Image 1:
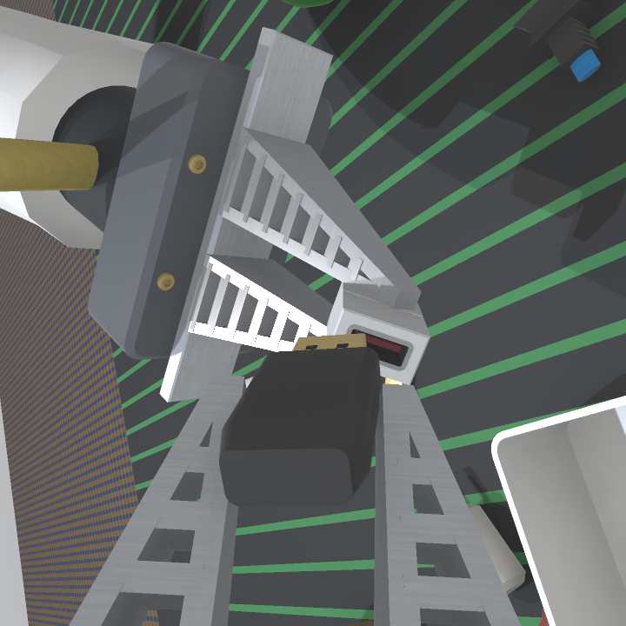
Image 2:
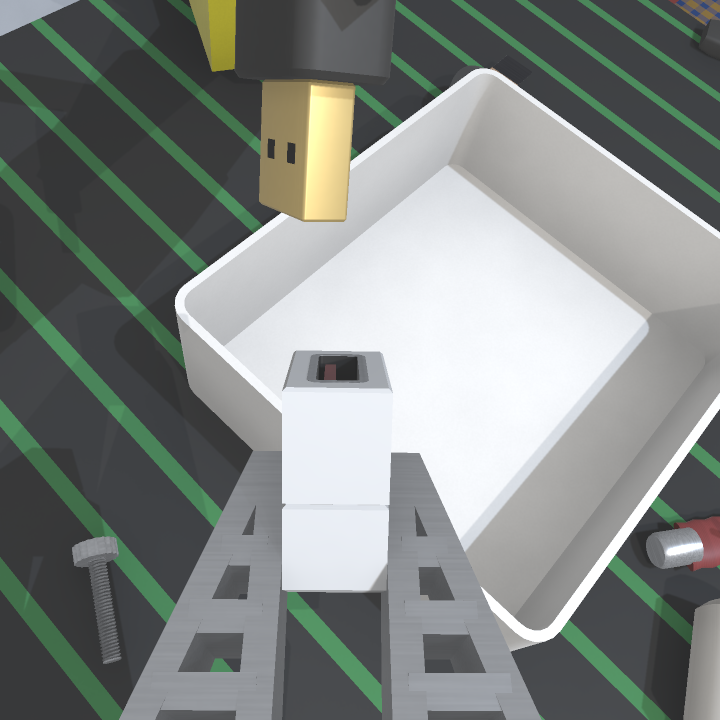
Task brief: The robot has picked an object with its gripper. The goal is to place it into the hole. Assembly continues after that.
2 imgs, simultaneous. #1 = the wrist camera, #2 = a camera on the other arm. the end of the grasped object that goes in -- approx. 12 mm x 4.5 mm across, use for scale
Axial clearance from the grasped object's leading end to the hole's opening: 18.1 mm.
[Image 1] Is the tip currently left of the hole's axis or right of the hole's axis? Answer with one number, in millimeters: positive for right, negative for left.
-8.4
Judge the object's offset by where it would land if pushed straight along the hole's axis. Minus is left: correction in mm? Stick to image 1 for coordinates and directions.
8.4 mm
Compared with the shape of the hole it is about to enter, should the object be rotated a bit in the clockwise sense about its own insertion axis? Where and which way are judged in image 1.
Yes
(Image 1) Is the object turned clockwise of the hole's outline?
No.
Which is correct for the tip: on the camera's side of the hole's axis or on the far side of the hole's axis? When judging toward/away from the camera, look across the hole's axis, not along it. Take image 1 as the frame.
Camera's side
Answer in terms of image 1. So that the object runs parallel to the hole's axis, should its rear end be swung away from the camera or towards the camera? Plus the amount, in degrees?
0°
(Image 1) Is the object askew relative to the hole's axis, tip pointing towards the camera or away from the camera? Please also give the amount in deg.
0°
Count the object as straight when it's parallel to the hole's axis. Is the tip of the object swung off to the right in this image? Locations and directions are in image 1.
Yes.
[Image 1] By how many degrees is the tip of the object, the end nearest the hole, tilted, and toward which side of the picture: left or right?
7° to the right
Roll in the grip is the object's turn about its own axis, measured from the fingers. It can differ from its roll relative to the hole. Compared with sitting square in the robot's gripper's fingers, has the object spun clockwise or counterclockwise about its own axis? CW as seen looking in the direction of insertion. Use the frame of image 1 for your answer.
Counterclockwise
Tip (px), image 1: (333, 346)
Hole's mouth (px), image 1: (377, 347)
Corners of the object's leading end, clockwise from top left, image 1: (298, 336), (365, 332), (367, 356), (301, 359)
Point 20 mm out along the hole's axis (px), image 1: (382, 388)
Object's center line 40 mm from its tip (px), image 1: (287, 471)
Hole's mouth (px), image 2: (337, 367)
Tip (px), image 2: (300, 212)
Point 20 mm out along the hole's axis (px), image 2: (340, 193)
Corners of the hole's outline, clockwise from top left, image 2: (318, 355), (357, 356), (359, 381), (315, 380)
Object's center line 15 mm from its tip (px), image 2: (308, 46)
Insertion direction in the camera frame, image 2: [-0.02, 0.98, 0.22]
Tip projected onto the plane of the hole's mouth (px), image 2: (299, 391)
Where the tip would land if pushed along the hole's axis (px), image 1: (334, 314)
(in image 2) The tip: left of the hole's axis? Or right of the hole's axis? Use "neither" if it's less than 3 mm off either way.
Left
